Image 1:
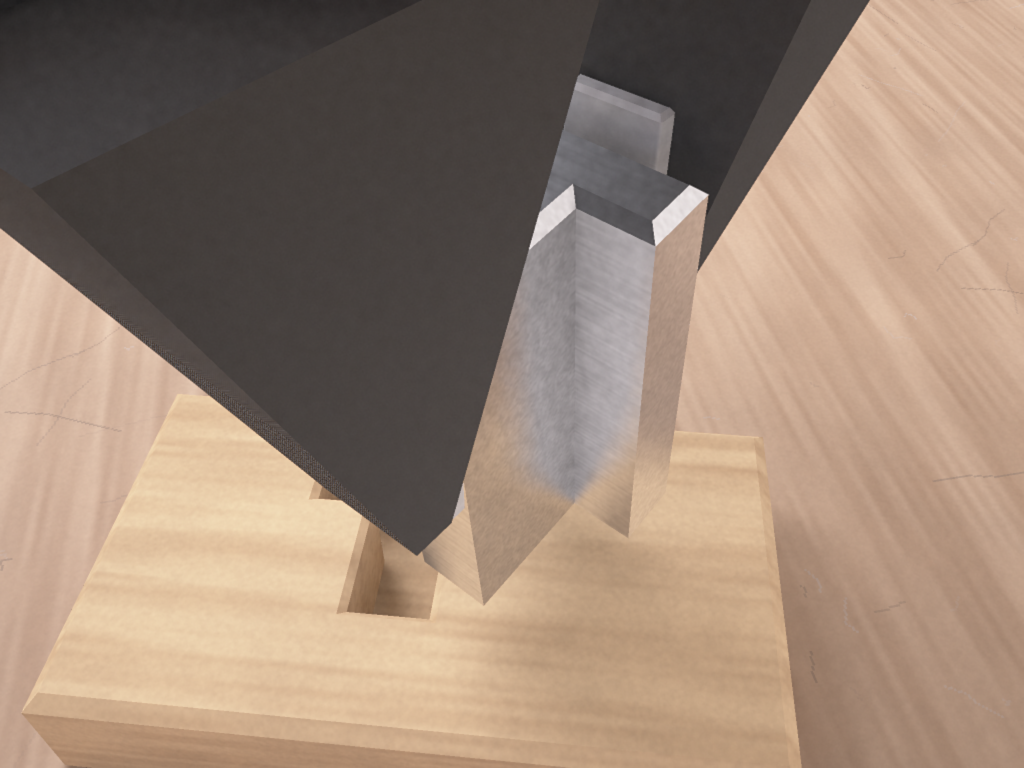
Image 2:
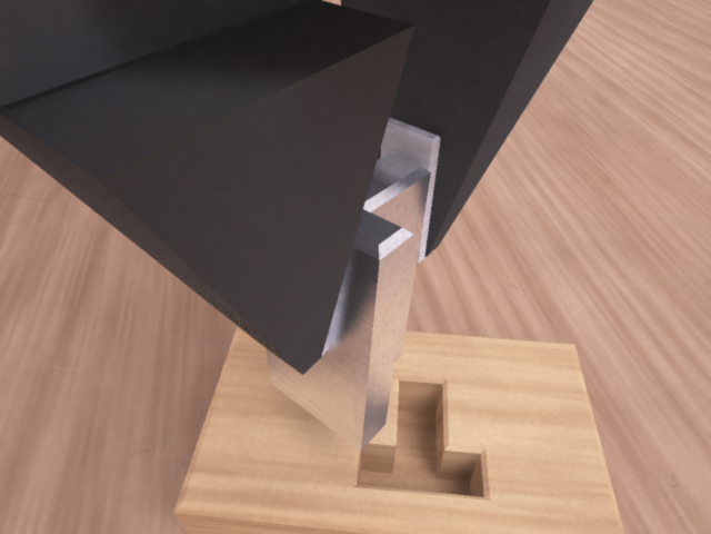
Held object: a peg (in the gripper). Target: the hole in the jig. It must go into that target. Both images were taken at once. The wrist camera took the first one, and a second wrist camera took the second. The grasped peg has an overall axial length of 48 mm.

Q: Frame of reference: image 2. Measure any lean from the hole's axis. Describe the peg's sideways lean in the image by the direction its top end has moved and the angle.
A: Right, 2.0°

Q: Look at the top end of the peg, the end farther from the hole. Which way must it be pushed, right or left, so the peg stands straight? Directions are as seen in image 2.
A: Left

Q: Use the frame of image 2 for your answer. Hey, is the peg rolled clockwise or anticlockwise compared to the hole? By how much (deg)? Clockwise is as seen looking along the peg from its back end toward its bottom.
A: clockwise, 33.5°

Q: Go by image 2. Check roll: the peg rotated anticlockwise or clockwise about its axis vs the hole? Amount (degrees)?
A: clockwise, 33.5°

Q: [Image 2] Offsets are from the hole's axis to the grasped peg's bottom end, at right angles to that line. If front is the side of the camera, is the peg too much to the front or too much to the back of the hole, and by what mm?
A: Too much to the back, 4.0 mm.

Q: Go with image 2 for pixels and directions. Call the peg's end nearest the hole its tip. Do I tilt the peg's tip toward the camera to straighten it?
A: No.

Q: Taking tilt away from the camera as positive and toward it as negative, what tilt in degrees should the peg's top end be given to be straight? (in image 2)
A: -5.3°
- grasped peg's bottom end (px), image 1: (522, 514)
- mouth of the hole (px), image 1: (406, 524)
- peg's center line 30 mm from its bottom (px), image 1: (509, 351)
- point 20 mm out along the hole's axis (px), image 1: (392, 425)
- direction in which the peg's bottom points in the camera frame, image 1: [0.05, 0.64, 0.77]
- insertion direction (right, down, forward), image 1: [0.00, 0.71, 0.71]
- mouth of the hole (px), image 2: (420, 429)
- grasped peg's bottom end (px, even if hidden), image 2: (351, 381)
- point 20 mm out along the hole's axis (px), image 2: (430, 379)
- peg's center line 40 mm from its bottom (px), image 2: (361, 228)
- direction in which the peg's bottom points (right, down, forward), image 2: [-0.05, 0.76, 0.64]
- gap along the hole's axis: 10.4 mm
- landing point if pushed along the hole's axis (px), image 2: (351, 406)
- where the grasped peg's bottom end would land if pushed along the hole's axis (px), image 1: (521, 562)
